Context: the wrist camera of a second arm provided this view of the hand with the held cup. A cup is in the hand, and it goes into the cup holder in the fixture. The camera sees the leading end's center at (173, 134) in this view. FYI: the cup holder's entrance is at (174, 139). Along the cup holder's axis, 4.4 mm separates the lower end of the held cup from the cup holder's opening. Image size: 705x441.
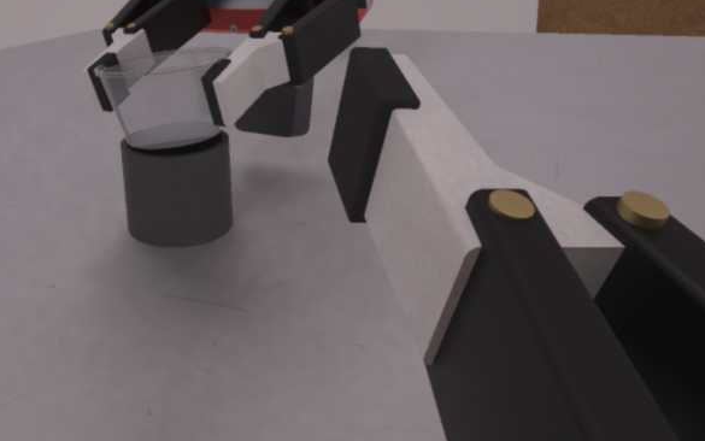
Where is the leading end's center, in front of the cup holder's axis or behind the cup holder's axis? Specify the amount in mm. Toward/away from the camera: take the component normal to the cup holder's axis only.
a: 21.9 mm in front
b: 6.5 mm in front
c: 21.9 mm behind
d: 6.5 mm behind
b

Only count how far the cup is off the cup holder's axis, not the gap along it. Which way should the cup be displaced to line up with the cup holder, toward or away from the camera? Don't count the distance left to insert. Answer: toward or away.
away

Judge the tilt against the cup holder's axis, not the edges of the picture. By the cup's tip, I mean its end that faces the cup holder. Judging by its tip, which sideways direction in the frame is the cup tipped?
Right

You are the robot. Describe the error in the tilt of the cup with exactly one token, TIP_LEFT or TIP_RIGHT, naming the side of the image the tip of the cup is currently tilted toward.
TIP_RIGHT

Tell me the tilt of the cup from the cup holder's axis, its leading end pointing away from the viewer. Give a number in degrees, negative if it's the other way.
-3

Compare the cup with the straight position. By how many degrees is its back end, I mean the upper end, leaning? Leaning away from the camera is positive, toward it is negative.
+3°
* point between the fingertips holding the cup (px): (152, 96)
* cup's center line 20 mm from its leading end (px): (167, 92)
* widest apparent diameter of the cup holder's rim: 96 px
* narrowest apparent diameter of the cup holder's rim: 29 px
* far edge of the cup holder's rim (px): (173, 126)
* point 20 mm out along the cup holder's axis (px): (171, 98)
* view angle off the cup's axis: 76°
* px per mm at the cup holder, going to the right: 2.1
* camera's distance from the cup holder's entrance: 29.8 cm
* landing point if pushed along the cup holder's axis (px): (174, 143)
